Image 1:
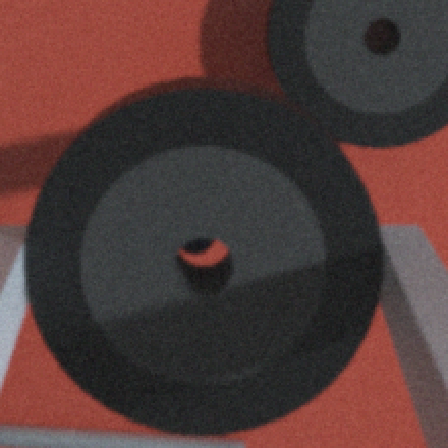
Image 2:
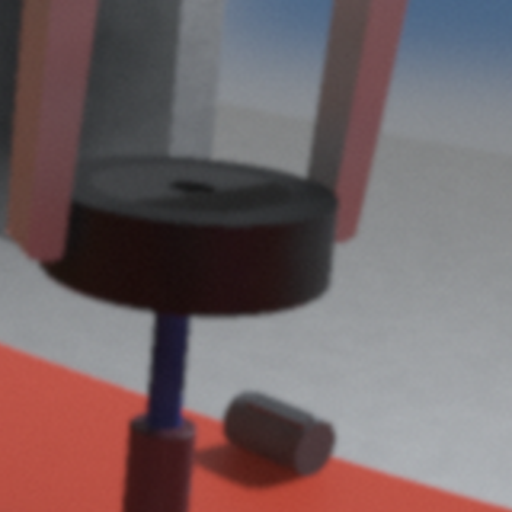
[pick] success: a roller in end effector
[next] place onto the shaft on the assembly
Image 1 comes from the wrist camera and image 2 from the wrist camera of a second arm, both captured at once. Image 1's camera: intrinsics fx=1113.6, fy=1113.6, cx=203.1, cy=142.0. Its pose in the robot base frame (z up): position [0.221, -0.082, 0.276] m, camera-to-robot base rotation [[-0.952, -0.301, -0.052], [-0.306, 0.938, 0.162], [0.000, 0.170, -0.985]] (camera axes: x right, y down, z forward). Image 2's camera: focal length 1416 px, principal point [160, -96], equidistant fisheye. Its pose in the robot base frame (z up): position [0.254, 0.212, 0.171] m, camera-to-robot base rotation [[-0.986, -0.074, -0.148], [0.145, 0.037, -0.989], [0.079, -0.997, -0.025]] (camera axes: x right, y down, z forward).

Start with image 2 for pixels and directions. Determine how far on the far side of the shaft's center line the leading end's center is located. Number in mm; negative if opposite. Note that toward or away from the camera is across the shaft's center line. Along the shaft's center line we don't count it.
+0.4
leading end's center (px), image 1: [203, 238]
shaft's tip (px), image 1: [194, 234]
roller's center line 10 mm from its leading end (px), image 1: [203, 255]
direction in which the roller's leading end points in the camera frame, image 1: [0.00, -0.17, 0.99]
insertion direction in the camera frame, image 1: [0.00, -0.17, 0.99]
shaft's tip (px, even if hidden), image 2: [175, 280]
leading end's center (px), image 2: [184, 273]
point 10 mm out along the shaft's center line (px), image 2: [179, 228]
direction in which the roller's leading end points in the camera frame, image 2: [-0.08, 1.00, 0.03]
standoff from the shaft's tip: 1.4 mm
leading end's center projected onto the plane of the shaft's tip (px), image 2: [183, 280]
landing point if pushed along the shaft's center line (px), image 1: [203, 236]
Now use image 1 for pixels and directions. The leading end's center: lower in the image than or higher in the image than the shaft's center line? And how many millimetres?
0.3 mm lower
